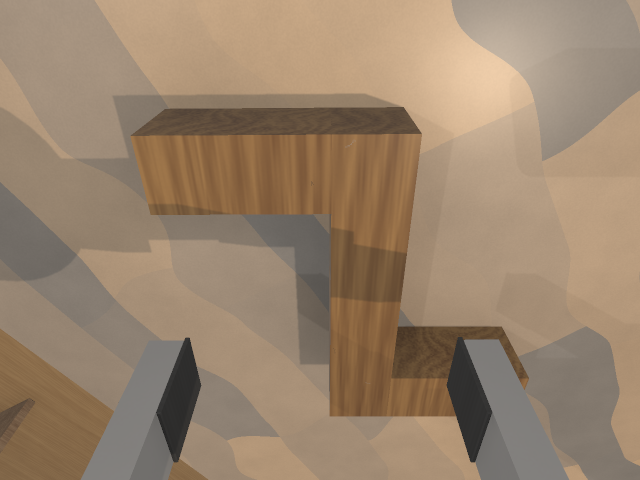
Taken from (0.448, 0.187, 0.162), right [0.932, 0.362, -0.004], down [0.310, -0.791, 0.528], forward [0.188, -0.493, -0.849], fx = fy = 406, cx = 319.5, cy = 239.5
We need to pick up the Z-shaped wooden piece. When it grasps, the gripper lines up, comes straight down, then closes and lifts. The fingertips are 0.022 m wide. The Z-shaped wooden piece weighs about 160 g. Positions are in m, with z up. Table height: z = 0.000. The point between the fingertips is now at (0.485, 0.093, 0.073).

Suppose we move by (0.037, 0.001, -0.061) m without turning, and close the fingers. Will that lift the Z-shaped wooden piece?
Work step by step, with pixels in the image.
Open fingertips: (310, 278) and (486, 277)
Their height above the table: 0.012 m
Way in: clear.
The fingers overlap it by 0.022 m from their tips.
Width at the pads: 0.028 m
Once gripped, the pads press on it head-on.
Weight: about 160 g
Center of mass: (361, 282), 0.002 m horizontally from the middle of where it's gripped
The pads can hold that.
Answer: Yes
